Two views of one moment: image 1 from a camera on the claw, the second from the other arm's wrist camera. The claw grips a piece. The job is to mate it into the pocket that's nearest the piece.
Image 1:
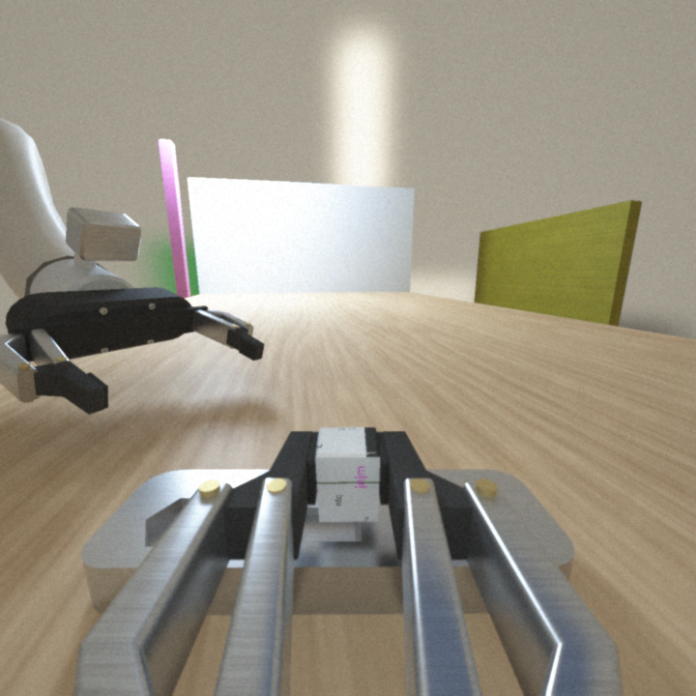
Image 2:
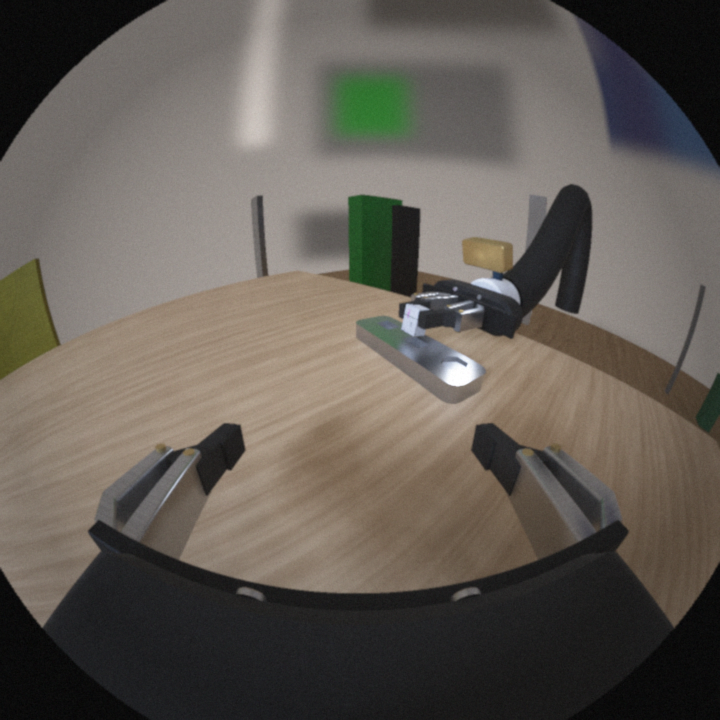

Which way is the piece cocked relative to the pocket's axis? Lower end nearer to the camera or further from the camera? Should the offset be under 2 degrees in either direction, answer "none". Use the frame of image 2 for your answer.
Nearer
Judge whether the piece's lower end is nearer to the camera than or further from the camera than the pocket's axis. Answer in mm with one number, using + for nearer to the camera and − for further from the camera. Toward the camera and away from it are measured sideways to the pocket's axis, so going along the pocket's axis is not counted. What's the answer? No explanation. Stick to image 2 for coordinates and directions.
-5.8
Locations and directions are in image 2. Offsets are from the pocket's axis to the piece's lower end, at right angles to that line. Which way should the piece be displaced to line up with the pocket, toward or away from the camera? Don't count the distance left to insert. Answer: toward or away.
toward
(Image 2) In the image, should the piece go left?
No
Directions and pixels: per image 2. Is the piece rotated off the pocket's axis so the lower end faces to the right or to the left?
Left
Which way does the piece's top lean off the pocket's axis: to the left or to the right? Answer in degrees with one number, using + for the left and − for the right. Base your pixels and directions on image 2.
-7
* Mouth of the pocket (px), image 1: (325, 519)
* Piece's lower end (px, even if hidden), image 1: (348, 505)
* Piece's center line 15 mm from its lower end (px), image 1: (348, 469)
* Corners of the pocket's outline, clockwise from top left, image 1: (299, 503), (354, 503), (355, 536), (292, 537)
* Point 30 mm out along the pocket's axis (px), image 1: (324, 437)
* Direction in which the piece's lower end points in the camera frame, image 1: [0.01, 0.93, 0.37]
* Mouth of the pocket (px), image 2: (417, 341)
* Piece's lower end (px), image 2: (412, 332)
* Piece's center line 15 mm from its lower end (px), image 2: (415, 318)
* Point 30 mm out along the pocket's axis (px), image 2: (420, 310)
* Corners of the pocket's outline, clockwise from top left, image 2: (404, 339), (416, 335), (430, 343), (418, 347)
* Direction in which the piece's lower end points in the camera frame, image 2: [-0.13, 0.89, 0.44]
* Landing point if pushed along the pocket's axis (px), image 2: (412, 338)
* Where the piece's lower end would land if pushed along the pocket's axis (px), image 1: (348, 519)
